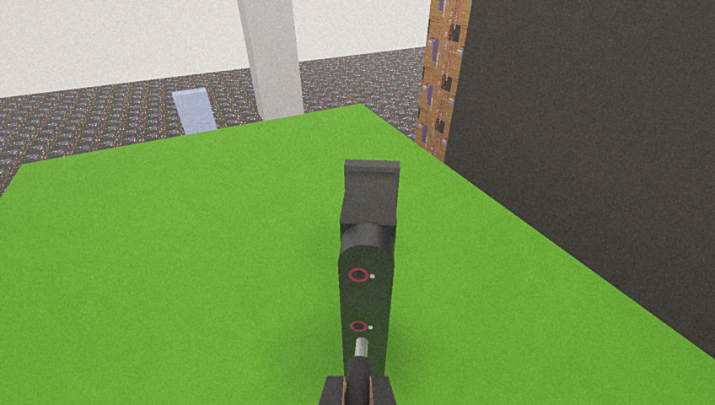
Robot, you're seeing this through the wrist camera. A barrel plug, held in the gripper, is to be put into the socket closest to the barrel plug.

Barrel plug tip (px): (362, 339)
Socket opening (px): (358, 326)
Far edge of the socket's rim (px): (358, 329)
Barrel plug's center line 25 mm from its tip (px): (357, 395)
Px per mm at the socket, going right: 2.0
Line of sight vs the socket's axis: 57.6 deg
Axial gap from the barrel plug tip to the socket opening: 9.7 mm
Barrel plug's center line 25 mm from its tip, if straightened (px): (358, 397)
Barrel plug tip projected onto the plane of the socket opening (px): (363, 321)
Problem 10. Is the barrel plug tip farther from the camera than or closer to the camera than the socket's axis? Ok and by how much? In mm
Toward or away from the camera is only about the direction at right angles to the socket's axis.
Closer, 4.7 mm
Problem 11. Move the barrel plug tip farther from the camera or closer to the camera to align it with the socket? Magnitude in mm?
Farther, 4.7 mm
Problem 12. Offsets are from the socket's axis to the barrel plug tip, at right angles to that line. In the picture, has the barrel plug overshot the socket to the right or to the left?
It has overshot to the right.
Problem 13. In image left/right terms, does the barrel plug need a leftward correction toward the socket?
Yes
